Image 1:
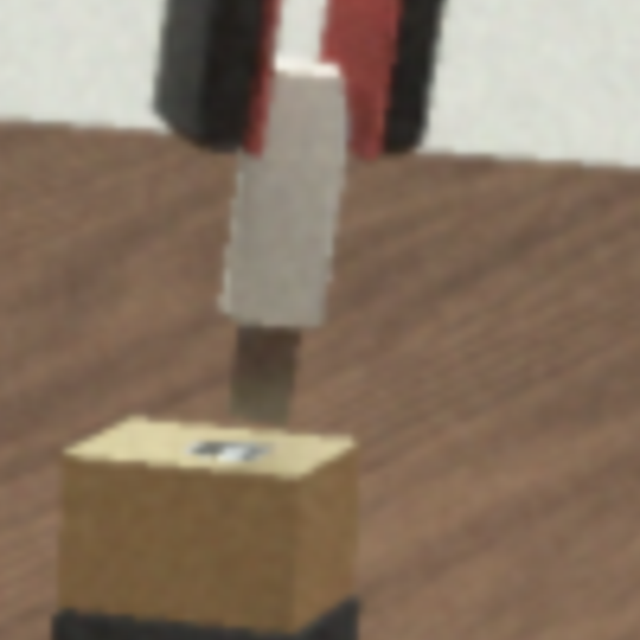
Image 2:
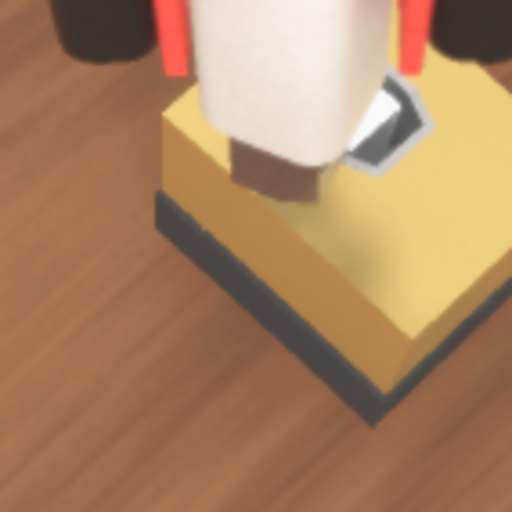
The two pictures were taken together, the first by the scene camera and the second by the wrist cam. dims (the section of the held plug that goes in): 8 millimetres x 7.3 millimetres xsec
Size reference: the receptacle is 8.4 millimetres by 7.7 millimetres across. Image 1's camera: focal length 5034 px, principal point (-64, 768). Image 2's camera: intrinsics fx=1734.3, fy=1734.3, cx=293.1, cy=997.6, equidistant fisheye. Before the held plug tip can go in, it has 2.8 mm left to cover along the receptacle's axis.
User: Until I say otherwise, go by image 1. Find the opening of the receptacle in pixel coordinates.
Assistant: (227, 450)
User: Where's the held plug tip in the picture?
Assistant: (258, 414)
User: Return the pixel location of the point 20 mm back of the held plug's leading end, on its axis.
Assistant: (280, 248)
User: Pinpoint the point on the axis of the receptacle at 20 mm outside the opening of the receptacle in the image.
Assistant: (232, 280)
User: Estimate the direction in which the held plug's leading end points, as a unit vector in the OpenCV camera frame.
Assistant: [-0.11, 0.94, 0.32]
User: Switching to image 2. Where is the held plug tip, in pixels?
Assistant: (293, 161)
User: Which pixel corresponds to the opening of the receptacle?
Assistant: (367, 116)
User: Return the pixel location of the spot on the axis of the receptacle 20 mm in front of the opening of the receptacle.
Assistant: (396, 12)
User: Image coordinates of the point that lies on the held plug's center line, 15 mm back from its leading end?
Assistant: (293, 71)
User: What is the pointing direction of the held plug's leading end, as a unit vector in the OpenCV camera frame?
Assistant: [0.00, 0.00, 1.00]
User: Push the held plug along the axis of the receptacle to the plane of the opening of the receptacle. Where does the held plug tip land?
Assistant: (290, 174)
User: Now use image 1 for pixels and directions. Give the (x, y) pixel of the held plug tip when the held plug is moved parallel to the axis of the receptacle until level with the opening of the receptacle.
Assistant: (257, 437)
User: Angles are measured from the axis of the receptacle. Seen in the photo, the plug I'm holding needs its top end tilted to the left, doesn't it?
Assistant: Yes
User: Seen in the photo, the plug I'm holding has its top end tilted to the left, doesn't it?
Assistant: No
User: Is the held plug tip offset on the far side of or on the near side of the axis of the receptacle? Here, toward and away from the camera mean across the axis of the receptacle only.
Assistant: far side
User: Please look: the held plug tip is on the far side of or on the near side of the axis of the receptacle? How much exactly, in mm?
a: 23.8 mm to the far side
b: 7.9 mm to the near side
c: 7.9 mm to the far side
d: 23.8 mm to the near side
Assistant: c
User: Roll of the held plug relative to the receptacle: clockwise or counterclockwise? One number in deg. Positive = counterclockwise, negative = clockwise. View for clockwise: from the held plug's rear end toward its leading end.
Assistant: 18
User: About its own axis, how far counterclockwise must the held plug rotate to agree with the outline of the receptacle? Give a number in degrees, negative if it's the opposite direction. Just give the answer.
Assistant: -18
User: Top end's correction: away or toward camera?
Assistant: away
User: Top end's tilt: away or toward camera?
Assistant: toward
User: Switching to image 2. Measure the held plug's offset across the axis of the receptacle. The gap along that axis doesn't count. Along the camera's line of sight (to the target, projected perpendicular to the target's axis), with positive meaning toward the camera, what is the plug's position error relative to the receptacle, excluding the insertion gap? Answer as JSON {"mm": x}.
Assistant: {"mm": 6.9}
